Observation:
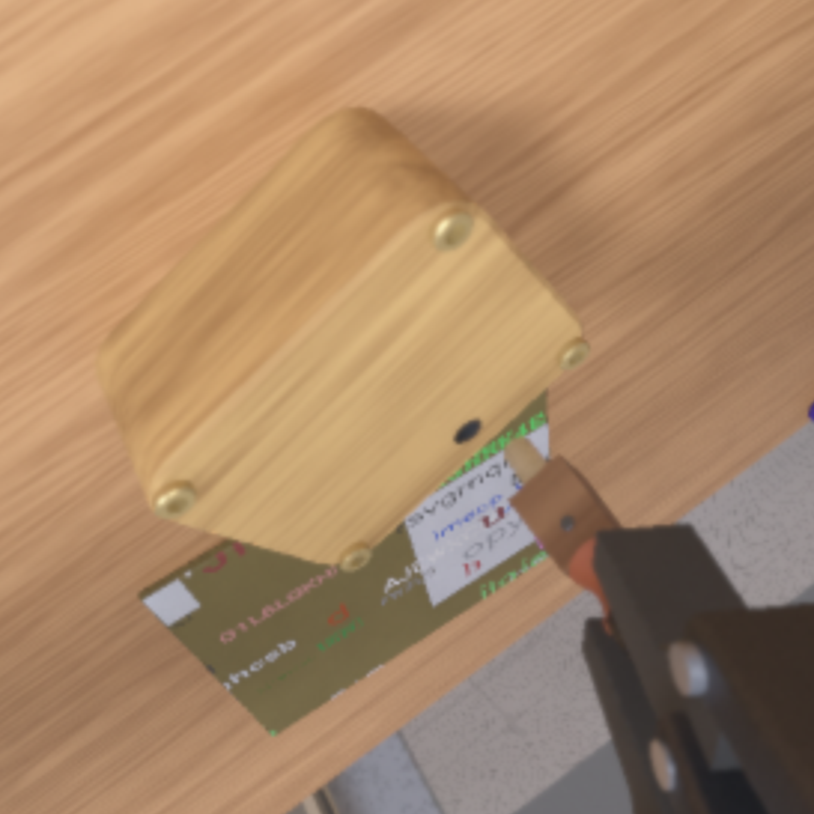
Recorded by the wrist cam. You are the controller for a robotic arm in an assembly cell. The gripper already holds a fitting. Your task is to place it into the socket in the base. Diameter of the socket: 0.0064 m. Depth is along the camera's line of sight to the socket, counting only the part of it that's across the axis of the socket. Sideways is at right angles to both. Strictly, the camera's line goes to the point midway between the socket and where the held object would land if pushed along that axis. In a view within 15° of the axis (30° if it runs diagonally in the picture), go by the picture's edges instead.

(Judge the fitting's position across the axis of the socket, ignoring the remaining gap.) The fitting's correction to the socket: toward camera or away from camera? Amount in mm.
Away from camera, 3.9 mm.

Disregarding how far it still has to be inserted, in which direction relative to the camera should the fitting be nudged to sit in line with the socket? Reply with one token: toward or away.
away

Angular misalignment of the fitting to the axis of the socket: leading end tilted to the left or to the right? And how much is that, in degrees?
2° right

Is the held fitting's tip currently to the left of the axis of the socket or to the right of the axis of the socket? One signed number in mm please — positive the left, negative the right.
-4.8

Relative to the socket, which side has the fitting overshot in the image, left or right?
Right

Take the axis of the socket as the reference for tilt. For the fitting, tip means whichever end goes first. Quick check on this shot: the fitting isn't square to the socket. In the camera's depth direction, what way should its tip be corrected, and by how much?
Toward the camera, 18°

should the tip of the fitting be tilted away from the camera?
no

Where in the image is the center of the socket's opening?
[467, 431]

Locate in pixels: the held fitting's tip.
[517, 449]

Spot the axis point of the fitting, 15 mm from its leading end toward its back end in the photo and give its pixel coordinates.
[560, 507]

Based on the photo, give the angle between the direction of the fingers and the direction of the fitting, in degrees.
13

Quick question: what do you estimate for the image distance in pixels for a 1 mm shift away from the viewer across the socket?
2.6

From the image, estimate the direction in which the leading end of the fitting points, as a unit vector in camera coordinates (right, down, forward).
[-0.28, -0.42, 0.86]

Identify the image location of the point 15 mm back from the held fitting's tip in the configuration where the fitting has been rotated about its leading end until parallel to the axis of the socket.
[573, 516]

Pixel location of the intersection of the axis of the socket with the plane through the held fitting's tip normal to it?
[502, 474]

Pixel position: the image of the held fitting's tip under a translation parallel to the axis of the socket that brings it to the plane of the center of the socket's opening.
[481, 407]

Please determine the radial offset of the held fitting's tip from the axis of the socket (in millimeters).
6.2
